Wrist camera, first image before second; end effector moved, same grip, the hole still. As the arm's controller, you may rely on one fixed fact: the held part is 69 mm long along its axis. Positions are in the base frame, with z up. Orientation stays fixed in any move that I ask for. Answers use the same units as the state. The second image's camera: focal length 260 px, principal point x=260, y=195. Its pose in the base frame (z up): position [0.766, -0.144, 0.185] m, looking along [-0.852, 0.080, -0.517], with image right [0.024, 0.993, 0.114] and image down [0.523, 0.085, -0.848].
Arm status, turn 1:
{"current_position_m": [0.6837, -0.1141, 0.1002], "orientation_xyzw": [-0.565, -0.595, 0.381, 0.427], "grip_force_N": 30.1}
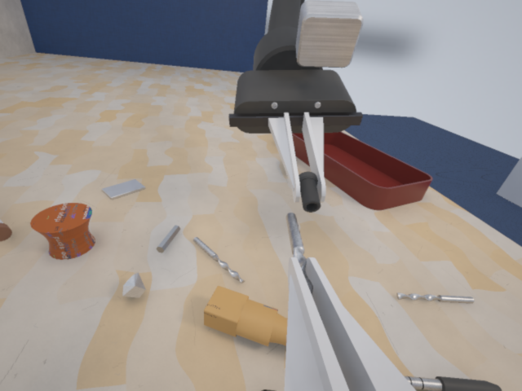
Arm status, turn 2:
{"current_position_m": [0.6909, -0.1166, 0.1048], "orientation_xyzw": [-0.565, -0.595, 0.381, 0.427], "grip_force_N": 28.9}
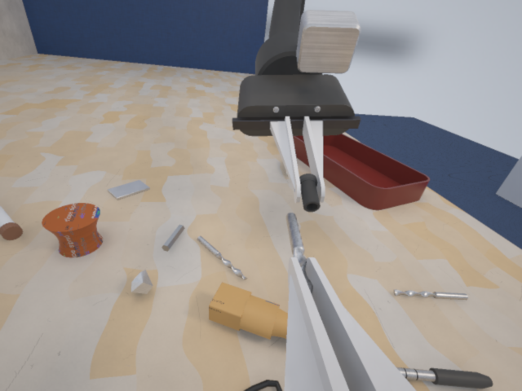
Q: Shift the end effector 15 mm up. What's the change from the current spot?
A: [0.0000, 0.0000, 0.0150]
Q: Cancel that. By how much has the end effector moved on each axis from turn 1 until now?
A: [0.0072, -0.0025, 0.0046]
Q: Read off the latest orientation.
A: [-0.565, -0.595, 0.381, 0.427]
